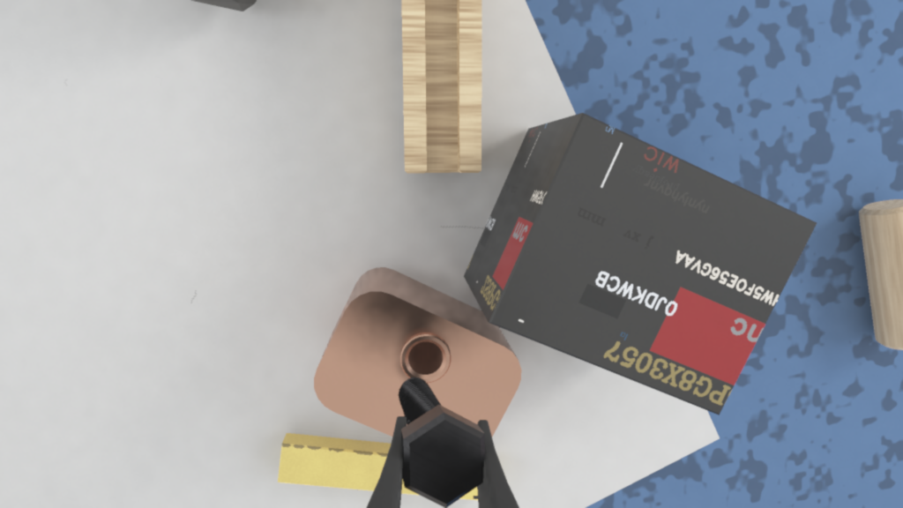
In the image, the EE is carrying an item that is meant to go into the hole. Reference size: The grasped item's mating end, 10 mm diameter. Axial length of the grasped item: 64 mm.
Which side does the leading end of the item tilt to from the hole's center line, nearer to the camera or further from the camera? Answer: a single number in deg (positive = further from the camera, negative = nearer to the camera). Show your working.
Leading end at (414, 393)
50 mm back along its center line: (436, 441)
If it were straight, that would be at (419, 487)
The difference has a component of 41.7 px nearer to the camera
At about 4.36 px/mm, that's 41.7 / 4.36 = 9.6 mm
Its rear end leans asin(9.6 / 50) = 11° that way, so its leading end points further from the camera
=> 11
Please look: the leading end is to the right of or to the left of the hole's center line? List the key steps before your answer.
Leading end at (414, 393), hole at (425, 359)
Gap along the axis ≈ 8.4 mm
Pushed straight in, it lands at (414, 382)
Its miss has a component of 13.5 px to the left
Scale that way ≈ 3.19 px/mm
Offset = 13.5 / 3.19 = 4.2 mm
=> Left
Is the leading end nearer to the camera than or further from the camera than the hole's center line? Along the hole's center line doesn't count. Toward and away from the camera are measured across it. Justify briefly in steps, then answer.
Leading end at (414, 393), hole at (425, 359)
Gap along the axis ≈ 8.4 mm
Pushed straight in, it lands at (414, 382)
Its miss has a component of 22.2 px further from the camera
Scale that way ≈ 3.04 px/mm
Offset = 22.2 / 3.04 = 7.3 mm
=> Further
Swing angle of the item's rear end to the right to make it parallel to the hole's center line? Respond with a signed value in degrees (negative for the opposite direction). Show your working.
Leading end at (414, 393)
50 mm back along its center line: (436, 441)
If it were straight, that would be at (419, 487)
The difference has a component of 20.9 px to the right
At about 4.72 px/mm, that's 20.9 / 4.72 = 4.4 mm
Its rear end leans asin(4.4 / 50) = 5° that way, so its leading end points to the left
=> -5
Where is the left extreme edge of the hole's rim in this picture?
(408, 361)
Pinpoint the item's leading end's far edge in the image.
(416, 409)
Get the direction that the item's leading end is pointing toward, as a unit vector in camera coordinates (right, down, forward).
[-0.16, 0.04, 0.99]
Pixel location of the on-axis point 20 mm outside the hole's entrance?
(428, 383)
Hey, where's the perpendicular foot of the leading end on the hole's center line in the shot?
(426, 368)
